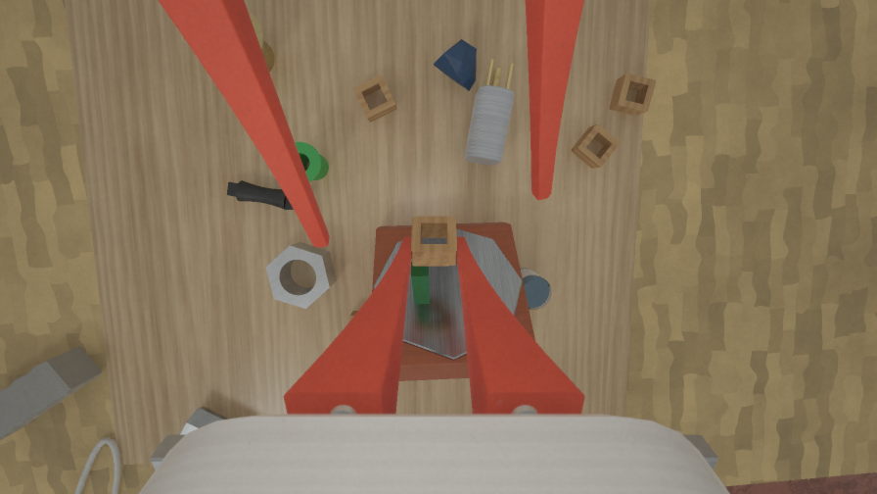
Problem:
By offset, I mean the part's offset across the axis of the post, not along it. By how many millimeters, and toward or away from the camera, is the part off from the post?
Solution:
7 mm away from the camera.
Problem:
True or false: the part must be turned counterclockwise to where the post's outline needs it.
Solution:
True
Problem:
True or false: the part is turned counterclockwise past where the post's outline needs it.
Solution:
False
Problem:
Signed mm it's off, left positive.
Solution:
-8 mm
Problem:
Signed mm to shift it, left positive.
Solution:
8 mm
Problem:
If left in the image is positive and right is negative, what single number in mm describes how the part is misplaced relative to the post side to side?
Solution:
-8 mm
